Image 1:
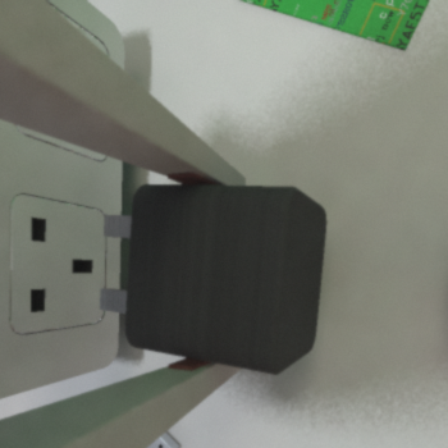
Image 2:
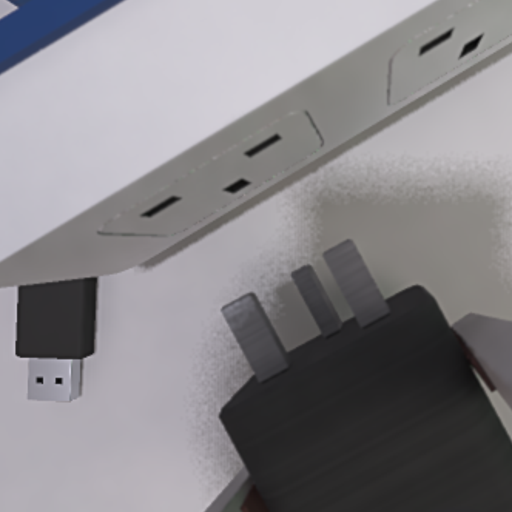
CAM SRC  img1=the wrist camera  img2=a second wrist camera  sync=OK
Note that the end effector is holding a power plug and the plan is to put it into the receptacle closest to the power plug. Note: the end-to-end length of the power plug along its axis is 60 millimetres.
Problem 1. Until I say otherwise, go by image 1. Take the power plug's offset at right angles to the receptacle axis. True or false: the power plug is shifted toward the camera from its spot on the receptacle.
False
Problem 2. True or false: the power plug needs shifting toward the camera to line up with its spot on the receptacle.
True
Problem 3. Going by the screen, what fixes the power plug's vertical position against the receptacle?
Bring it lower
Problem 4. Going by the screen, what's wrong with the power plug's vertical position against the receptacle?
It's high
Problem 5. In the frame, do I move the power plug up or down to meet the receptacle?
down
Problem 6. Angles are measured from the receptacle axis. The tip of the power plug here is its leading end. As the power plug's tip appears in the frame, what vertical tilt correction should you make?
Tip tilted down
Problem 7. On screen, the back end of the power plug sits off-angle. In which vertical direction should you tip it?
Up
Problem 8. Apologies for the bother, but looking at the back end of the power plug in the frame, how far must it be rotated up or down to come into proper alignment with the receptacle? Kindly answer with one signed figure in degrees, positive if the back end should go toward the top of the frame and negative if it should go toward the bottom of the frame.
+3°
